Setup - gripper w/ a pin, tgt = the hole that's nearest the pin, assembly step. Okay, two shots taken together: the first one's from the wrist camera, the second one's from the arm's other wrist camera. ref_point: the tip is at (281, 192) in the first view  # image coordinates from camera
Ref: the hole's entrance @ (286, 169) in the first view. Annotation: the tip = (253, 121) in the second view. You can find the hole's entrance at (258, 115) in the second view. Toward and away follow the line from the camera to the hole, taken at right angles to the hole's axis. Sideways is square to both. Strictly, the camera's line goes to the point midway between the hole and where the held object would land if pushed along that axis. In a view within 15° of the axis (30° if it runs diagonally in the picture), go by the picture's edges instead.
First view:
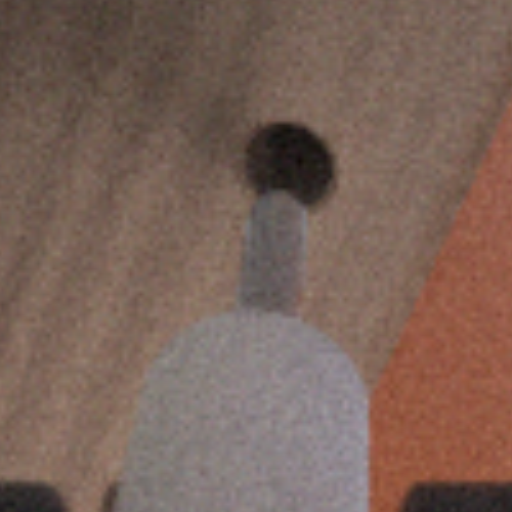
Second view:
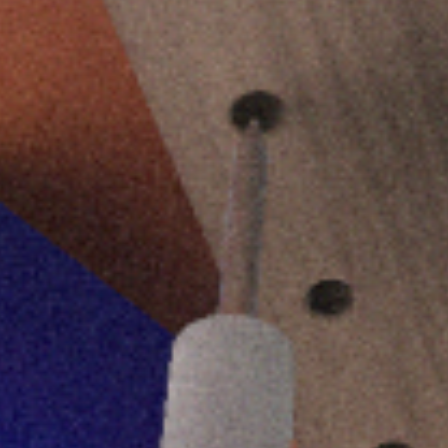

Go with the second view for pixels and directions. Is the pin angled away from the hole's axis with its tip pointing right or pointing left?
right
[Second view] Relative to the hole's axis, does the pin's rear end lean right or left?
left
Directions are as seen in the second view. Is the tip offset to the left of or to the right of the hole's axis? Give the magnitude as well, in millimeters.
0.4 mm left
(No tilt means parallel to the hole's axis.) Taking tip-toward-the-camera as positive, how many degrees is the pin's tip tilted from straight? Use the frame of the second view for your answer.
4 degrees
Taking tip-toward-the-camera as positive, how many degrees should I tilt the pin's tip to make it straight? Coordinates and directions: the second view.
-4 degrees
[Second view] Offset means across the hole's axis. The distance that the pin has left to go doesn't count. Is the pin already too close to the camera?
Yes
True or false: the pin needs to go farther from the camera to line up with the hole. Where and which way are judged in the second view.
True
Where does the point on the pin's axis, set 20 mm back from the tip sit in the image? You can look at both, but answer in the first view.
(265, 330)
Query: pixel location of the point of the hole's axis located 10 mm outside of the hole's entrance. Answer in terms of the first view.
(260, 230)
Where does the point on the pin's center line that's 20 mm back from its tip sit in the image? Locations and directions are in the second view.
(241, 271)
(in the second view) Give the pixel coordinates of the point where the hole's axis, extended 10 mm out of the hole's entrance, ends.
(260, 180)
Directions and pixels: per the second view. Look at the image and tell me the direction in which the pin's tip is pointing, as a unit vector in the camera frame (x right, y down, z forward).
[0.09, -0.68, 0.73]
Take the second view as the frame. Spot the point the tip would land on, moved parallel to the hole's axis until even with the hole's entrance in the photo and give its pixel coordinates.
(253, 110)
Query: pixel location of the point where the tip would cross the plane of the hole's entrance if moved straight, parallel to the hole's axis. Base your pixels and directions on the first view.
(285, 182)
